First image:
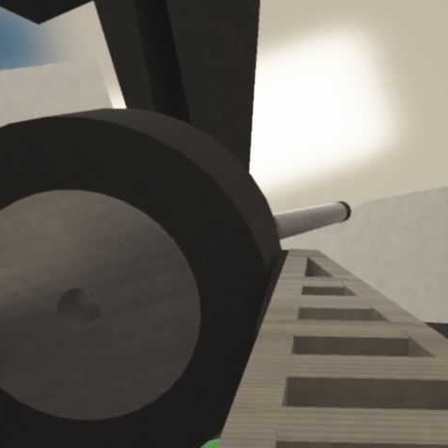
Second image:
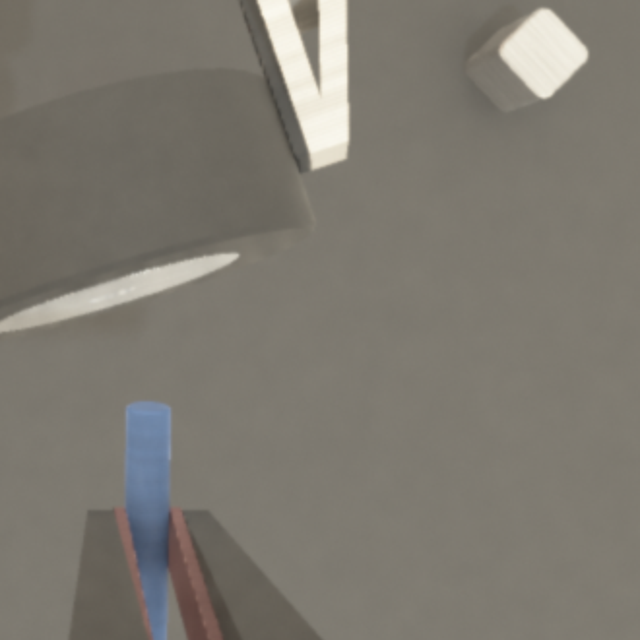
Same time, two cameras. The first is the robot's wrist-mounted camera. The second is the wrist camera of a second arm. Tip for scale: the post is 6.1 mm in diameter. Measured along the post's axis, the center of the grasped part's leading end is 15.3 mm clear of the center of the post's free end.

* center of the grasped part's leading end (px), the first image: [129, 261]
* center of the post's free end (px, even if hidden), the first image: [160, 255]
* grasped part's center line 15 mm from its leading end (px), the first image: [93, 295]
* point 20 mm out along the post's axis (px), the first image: [88, 272]
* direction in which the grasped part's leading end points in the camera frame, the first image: [0.01, -0.16, 0.99]
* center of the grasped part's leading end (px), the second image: [112, 295]
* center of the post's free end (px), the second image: [148, 406]
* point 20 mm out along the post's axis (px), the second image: [150, 260]
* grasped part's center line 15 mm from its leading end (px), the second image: [80, 190]
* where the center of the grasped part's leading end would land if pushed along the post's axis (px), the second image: [110, 406]
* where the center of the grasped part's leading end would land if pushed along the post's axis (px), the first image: [179, 249]

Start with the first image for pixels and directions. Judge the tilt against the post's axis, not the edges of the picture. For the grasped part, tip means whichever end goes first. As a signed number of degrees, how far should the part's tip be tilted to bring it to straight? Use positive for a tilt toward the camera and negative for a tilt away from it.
+16°

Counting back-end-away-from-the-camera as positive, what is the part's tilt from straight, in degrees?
-16 degrees

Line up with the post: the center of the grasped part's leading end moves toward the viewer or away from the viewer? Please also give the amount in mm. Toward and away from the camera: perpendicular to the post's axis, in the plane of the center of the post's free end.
away, 5.2 mm

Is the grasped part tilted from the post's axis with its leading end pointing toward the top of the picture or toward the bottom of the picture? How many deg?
up, 15 degrees

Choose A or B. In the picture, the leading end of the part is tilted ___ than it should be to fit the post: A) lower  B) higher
B

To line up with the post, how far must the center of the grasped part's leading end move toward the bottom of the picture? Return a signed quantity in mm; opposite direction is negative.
0.2

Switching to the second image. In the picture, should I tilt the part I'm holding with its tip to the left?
Yes
